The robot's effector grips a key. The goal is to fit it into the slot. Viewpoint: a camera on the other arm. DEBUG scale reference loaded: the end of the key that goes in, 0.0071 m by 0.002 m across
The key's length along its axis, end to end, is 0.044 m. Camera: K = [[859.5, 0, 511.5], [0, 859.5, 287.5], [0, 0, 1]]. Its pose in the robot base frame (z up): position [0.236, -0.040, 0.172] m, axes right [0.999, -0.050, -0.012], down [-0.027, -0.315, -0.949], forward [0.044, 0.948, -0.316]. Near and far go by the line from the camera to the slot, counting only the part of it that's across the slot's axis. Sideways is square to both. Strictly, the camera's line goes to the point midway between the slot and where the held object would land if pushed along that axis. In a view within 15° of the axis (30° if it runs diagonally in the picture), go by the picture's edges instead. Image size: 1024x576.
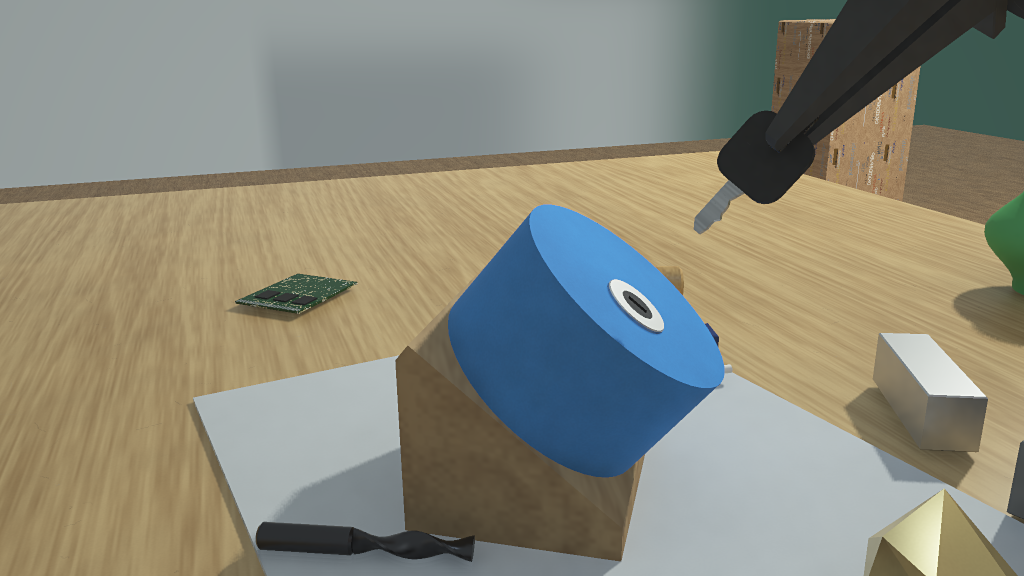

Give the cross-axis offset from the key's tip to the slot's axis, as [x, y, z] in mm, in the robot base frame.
[1.7, -0.7, -1.5]
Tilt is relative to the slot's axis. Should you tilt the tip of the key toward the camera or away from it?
away
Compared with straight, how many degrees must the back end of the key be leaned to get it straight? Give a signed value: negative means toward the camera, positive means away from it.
-10.4°
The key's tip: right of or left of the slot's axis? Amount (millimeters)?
left, 2 mm
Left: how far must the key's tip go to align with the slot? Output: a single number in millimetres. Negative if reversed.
-2
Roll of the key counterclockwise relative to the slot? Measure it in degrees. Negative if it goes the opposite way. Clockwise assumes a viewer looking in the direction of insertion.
-29.1
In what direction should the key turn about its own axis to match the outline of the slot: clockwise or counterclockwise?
counterclockwise
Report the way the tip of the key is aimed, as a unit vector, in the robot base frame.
[-0.65, 0.01, -0.76]
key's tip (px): [696, 232]
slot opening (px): [637, 304]
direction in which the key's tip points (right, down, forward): [-0.64, 0.74, 0.22]
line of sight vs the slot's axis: 71.4 deg
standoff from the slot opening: 32 mm
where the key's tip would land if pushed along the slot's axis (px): [632, 299]
